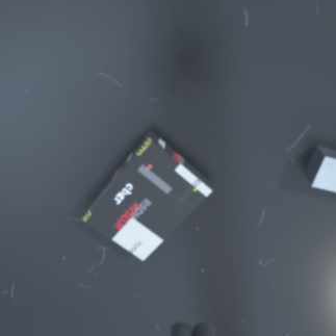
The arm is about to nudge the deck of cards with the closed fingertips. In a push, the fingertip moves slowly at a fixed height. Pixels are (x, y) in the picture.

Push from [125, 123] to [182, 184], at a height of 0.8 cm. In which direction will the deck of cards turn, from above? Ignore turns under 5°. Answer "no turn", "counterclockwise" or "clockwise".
clockwise
